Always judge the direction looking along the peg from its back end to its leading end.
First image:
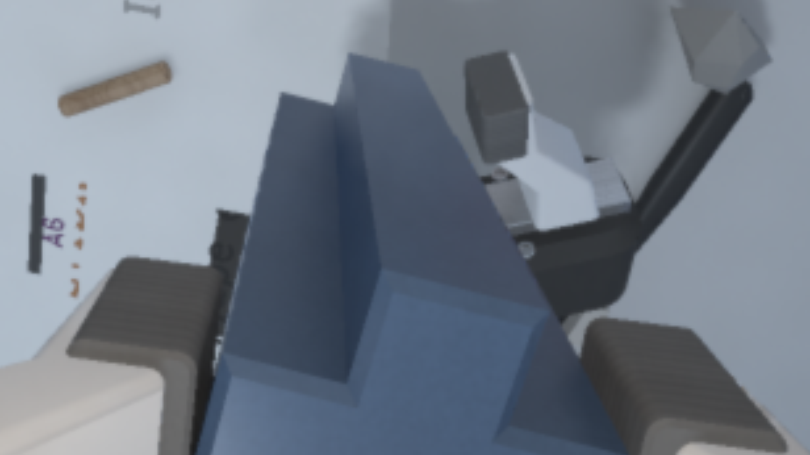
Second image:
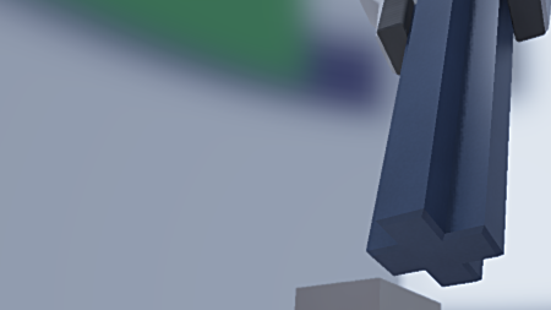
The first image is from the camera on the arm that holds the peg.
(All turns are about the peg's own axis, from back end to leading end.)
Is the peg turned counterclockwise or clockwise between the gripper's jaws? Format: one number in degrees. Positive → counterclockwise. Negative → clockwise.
-8

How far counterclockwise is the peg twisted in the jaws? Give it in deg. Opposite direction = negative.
-8
